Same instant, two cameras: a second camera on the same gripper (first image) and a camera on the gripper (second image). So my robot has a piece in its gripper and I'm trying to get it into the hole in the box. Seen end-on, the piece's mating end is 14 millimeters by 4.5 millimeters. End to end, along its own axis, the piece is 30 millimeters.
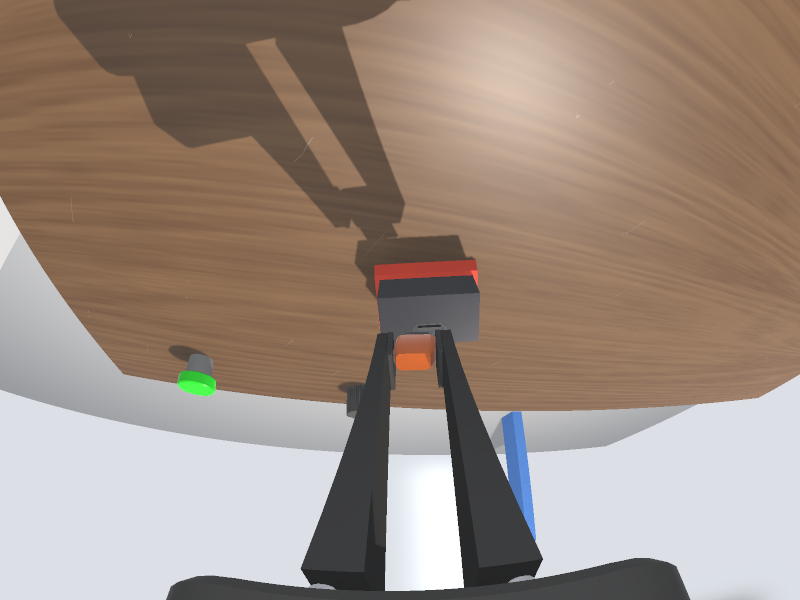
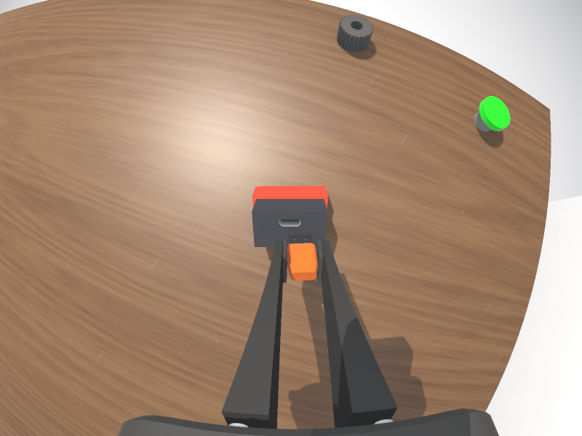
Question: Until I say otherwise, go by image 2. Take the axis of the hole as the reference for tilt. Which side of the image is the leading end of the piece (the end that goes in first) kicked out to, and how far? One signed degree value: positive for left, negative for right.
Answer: 4°
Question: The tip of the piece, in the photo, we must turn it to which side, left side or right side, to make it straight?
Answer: right
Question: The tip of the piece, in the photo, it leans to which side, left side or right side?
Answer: left
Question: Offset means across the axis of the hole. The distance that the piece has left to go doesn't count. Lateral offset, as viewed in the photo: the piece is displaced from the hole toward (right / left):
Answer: Right
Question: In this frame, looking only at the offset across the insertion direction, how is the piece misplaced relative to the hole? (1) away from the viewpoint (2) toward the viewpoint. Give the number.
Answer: 1
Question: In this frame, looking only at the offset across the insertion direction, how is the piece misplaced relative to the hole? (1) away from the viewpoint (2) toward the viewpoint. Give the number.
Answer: 1
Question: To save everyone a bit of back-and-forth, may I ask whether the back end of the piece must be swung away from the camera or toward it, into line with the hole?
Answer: Toward
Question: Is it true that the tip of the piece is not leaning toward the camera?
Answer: No
